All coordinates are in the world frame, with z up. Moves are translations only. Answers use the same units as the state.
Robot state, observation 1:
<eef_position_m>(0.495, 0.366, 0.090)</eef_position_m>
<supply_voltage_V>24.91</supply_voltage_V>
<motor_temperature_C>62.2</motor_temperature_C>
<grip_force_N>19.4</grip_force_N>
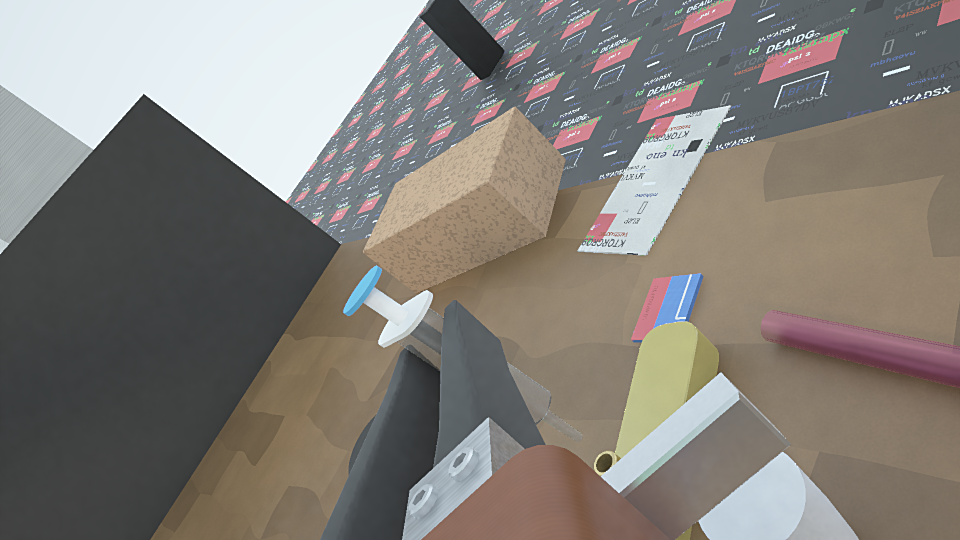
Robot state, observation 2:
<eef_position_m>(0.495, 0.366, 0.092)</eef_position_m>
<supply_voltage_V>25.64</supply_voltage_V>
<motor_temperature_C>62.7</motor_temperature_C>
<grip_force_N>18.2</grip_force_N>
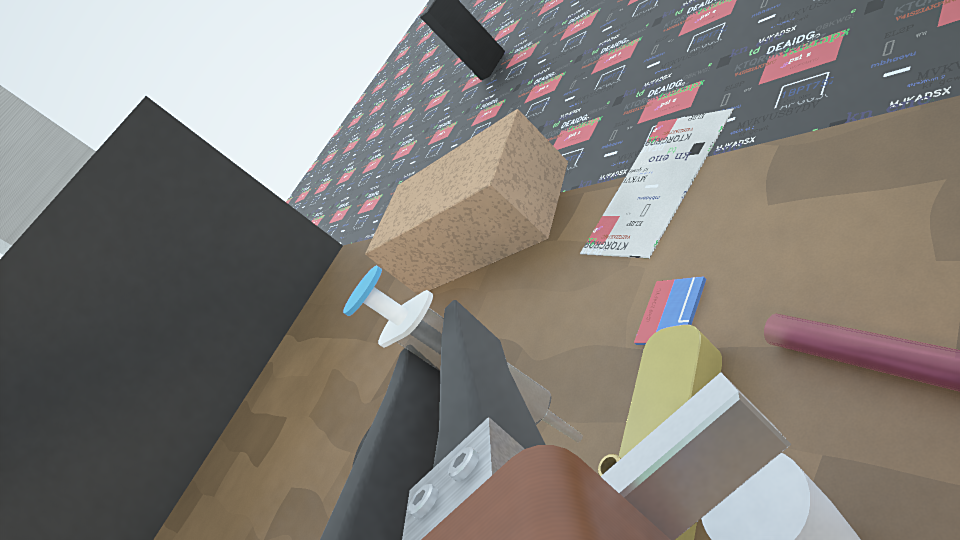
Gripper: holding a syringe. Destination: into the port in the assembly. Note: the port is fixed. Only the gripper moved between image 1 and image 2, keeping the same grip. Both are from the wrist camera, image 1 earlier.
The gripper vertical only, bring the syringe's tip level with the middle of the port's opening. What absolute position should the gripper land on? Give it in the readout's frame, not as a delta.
(0.495, 0.366, 0.084)

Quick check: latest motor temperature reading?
62.7 C

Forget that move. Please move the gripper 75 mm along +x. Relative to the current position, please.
(0.075, 0.000, 0.000)

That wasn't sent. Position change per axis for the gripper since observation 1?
(0.000, 0.000, 0.002)
